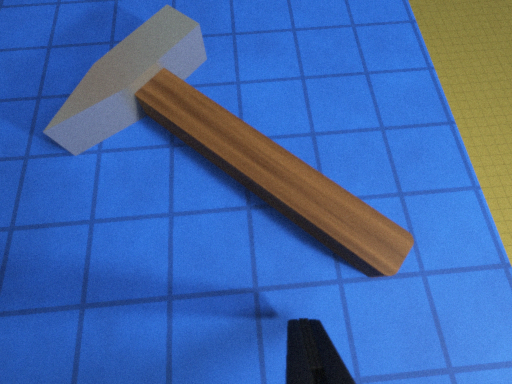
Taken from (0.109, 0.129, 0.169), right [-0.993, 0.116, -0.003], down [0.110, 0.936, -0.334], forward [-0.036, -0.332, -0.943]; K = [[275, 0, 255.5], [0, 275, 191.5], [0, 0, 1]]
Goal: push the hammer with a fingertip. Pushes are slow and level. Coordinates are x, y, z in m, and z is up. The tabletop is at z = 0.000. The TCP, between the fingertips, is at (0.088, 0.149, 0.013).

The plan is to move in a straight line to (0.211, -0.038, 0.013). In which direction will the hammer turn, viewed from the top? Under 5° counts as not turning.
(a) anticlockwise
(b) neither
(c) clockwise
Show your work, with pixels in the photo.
The push goes from (303, 326) to (89, 63).
In the photo, it goes mostly up.
The center of mass is at (152, 81).
The push's line passes left of the center of mass.
Pushing up, left of the center of mass, turns it clockwise.
Answer: c
